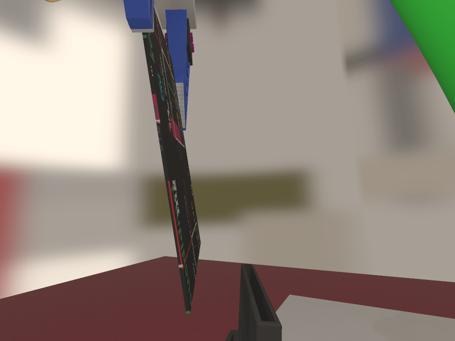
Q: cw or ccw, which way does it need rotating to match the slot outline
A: cw
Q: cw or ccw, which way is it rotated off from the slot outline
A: ccw
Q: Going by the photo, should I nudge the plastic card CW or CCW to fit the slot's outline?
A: Nudge it 3.6° CW.
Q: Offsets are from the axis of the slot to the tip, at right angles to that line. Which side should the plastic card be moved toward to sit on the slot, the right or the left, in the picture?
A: right
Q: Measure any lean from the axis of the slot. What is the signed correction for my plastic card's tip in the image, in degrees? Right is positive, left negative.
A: -12.3°
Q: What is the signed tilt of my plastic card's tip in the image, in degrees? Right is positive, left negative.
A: 12.3°
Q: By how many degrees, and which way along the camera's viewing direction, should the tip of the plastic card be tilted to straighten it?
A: 9.4° toward the camera
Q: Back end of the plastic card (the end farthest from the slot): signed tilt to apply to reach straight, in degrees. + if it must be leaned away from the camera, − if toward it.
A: 9.4°
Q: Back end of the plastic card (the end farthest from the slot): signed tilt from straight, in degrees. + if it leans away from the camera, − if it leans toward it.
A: -9.4°
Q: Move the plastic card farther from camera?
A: Yes
